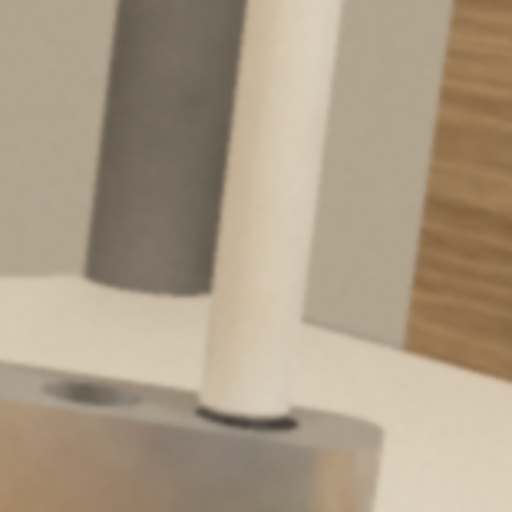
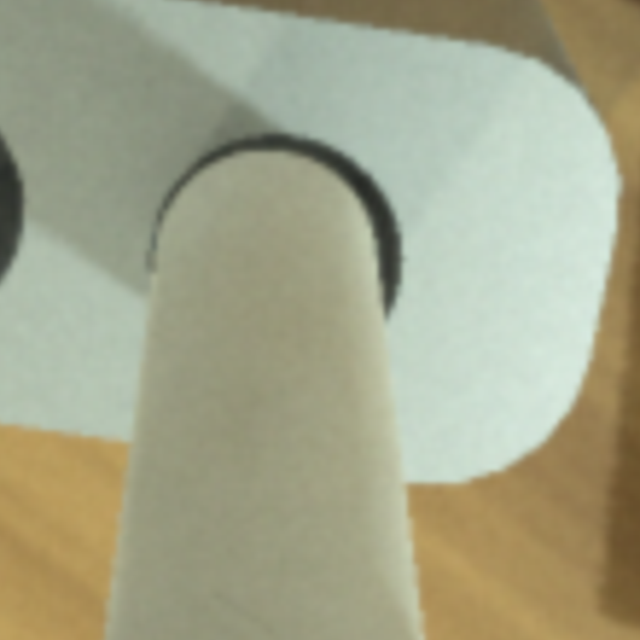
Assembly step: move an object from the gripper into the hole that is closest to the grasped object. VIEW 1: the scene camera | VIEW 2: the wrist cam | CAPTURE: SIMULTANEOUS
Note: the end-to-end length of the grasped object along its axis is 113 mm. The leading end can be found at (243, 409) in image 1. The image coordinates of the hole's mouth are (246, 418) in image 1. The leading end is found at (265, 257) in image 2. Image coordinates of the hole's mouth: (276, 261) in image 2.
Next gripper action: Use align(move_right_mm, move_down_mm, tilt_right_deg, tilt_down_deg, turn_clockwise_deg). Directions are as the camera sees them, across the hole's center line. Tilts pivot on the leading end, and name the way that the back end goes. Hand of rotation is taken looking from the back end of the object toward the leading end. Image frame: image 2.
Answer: align(0.8, 0.7, 0, 0, 0)
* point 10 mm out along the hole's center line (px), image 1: (254, 364)
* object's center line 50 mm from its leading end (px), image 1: (277, 137)
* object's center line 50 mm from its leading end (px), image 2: (264, 467)
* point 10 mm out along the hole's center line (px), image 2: (277, 296)
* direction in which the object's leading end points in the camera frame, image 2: [0.01, -0.44, 0.90]
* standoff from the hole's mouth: 1.4 mm
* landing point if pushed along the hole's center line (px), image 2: (265, 252)
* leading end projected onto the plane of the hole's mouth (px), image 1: (242, 416)
